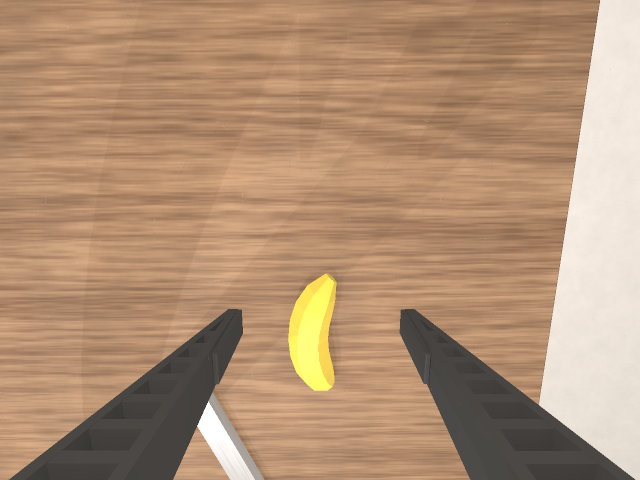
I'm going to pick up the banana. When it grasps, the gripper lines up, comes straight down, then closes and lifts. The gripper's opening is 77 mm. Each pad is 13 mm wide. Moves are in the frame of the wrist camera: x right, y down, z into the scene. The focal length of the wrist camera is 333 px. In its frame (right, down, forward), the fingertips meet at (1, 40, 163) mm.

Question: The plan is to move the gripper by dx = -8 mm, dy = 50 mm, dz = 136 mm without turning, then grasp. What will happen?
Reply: It's held firmly, and lifts cleanly.
